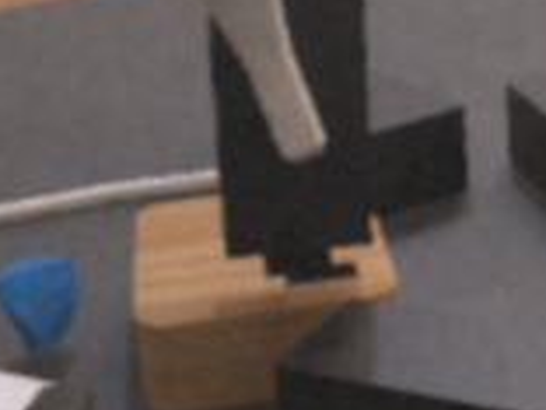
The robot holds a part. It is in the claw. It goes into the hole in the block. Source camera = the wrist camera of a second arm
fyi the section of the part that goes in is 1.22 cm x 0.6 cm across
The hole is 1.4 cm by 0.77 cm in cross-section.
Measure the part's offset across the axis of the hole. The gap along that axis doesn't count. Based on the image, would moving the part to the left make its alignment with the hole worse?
Yes
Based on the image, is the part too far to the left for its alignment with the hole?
Yes
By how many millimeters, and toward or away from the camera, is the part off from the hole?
5.6 mm toward the camera.
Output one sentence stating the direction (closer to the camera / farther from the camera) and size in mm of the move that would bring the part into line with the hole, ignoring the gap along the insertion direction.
Move it 5.6 mm farther from the camera.
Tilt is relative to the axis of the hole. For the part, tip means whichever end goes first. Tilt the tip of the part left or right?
Right
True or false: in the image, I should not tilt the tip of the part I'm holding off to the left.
True
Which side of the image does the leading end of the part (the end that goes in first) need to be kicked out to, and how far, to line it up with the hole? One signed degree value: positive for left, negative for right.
-2.2°
